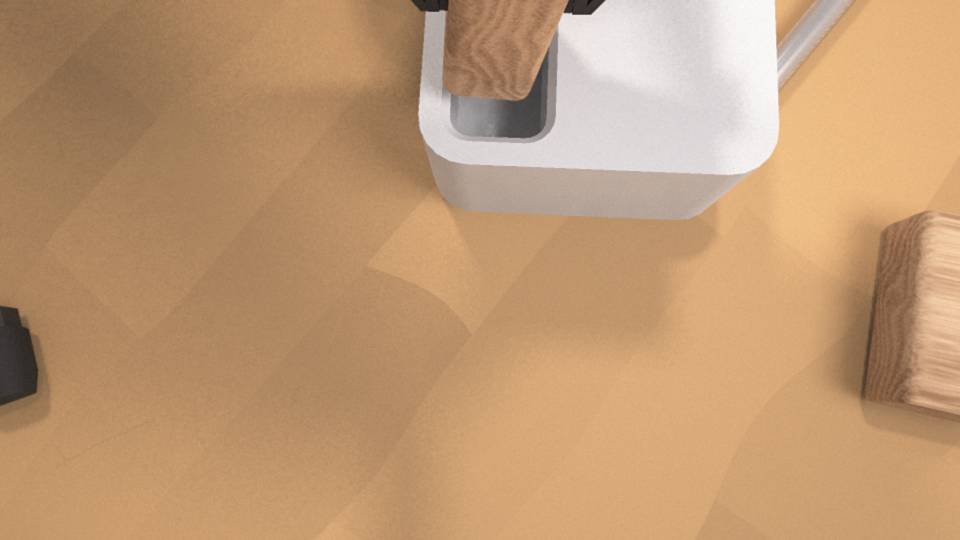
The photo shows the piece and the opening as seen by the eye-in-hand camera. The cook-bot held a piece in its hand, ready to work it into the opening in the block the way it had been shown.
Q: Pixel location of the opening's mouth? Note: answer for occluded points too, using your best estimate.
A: (500, 68)
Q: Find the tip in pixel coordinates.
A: (488, 39)
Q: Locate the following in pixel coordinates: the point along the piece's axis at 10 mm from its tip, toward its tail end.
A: (493, 15)
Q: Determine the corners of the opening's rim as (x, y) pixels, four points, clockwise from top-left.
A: (455, 4), (550, 7), (546, 136), (447, 132)
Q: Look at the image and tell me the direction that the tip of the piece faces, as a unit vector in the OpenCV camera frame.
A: [-0.11, 0.17, 0.98]
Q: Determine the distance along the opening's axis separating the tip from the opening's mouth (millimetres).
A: 2.9
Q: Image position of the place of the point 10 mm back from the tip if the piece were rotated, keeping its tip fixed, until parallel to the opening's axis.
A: (487, 14)
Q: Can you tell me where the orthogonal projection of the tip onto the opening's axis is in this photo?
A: (500, 62)
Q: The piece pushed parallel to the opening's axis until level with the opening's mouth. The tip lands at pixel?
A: (488, 45)
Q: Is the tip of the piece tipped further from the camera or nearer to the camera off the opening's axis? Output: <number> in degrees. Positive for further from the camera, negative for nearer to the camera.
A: 0
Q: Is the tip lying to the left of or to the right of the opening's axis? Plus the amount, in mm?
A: 2.9 mm left
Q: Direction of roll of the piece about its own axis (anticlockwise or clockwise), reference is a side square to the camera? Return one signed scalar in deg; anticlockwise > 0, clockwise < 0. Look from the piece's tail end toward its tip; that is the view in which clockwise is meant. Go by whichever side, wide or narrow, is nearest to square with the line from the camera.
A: 10
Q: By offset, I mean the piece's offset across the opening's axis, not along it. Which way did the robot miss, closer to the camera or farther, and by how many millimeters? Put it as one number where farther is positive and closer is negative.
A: +6.0 mm
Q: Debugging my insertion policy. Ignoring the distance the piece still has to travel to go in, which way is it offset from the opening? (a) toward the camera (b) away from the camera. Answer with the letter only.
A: b
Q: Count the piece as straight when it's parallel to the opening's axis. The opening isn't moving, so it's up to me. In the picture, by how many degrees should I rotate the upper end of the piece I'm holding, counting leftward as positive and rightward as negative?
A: 7°
